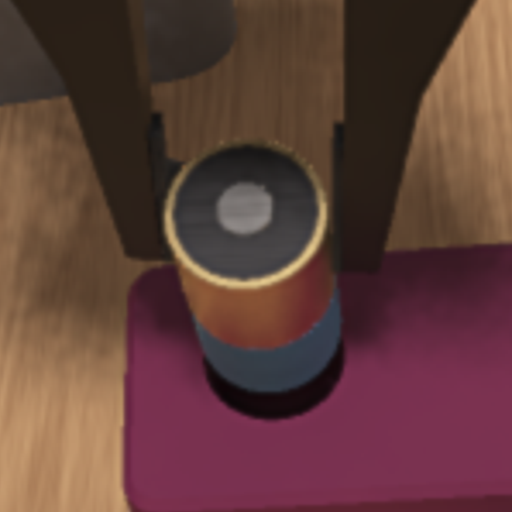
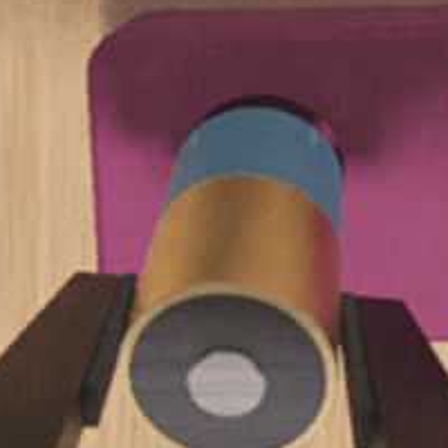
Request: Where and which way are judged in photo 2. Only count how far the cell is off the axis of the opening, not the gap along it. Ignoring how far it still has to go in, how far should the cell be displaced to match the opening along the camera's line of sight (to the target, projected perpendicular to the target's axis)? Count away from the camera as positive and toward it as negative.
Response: +1 mm

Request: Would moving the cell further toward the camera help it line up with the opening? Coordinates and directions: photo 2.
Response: No

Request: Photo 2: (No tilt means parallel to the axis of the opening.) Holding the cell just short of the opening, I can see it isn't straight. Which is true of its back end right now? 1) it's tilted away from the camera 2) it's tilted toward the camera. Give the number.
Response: 1

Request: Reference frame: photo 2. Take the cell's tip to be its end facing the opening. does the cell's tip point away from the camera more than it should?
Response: no

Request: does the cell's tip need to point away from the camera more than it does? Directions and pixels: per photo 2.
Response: yes

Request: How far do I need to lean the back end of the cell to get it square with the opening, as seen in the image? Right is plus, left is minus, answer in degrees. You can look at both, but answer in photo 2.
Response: -3°

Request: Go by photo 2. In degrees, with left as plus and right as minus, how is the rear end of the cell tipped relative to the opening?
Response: -3°

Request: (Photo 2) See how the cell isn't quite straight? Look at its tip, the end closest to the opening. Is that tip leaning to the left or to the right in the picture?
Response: Left
